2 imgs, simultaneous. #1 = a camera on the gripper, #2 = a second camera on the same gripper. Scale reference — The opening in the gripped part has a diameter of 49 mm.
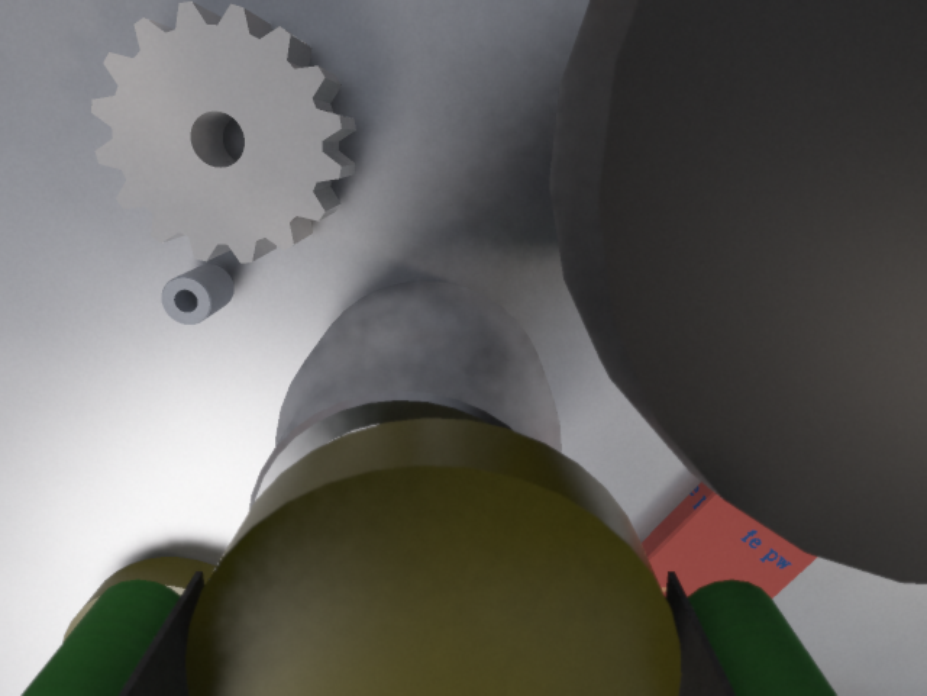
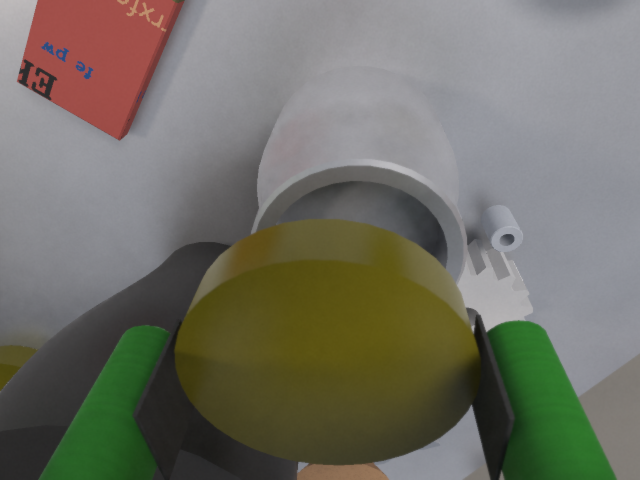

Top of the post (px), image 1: (405, 543)
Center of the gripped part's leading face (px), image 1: (437, 614)
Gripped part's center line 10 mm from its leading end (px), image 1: (434, 678)
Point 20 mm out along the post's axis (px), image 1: (392, 639)
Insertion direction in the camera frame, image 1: [0.00, -0.30, 0.96]
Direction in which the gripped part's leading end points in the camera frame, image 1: [0.00, -0.30, 0.96]
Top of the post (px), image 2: (356, 261)
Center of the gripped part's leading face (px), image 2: (328, 333)
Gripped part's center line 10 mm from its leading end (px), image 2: (325, 375)
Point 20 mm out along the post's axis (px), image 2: (356, 325)
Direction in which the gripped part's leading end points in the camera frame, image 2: [0.07, -0.56, 0.83]
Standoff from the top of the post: 19.0 mm
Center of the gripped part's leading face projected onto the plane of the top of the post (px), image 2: (332, 272)
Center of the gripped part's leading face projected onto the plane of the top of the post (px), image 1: (442, 526)
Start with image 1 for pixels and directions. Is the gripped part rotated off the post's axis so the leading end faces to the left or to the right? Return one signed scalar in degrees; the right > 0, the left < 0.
0
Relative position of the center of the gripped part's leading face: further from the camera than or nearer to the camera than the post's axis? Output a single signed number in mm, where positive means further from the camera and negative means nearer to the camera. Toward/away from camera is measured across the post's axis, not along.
-3.4
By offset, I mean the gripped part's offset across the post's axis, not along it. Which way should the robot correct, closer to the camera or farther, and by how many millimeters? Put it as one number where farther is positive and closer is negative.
+3.4 mm
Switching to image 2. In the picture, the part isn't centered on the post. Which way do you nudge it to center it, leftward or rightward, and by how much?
Rightward, 5.3 mm
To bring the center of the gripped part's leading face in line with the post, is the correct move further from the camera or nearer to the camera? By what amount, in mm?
Nearer, 3.3 mm
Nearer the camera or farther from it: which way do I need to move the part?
Nearer the camera.
